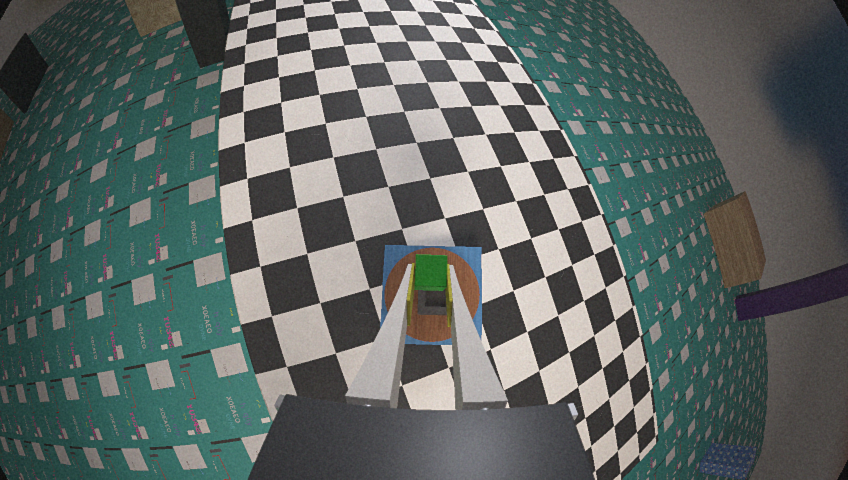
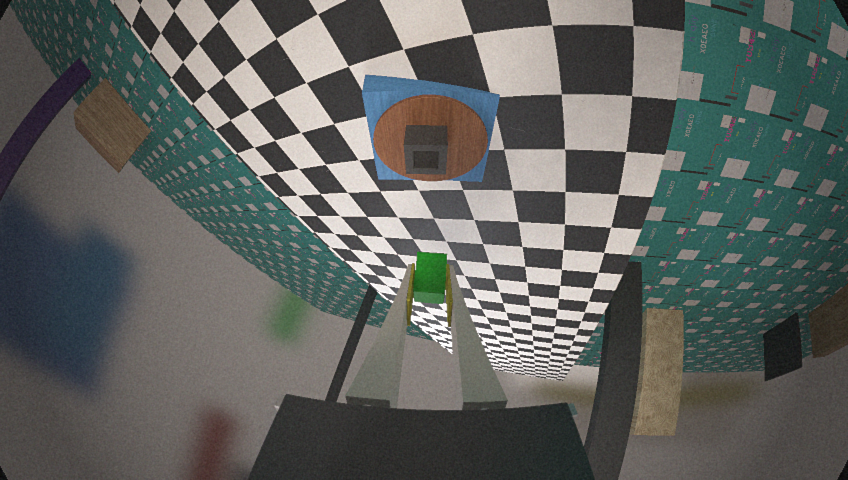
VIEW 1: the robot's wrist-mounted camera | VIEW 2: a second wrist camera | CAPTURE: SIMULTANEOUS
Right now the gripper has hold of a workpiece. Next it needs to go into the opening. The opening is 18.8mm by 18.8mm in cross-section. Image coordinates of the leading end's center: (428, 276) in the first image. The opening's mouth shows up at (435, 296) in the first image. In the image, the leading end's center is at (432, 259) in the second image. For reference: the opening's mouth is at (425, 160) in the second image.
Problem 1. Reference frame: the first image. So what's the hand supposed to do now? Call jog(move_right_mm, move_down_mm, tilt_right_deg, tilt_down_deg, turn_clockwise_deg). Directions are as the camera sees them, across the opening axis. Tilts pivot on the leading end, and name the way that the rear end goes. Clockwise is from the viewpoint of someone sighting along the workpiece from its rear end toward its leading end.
jog(6.2, 3.8, -3, -3, 0)
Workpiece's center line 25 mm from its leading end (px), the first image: (431, 270)
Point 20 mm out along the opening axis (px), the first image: (436, 293)
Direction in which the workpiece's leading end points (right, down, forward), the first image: [-0.03, 0.24, 0.97]
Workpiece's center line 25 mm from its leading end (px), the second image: (428, 296)
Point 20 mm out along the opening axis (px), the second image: (425, 179)
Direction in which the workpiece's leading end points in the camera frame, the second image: [0.09, -0.85, 0.52]
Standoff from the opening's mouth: 81.9 mm
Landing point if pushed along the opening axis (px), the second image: (433, 163)
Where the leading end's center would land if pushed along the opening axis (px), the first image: (428, 292)

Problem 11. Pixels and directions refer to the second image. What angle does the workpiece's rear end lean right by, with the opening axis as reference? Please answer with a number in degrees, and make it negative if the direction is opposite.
-3

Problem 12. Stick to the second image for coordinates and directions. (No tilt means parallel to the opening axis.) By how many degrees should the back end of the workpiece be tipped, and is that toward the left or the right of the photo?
3°, toward the right.

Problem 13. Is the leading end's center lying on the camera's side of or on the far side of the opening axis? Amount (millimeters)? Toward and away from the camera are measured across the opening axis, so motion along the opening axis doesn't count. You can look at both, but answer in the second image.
Far side, 3.5 mm

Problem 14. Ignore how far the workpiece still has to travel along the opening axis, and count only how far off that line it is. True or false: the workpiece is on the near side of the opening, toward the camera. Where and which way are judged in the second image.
False
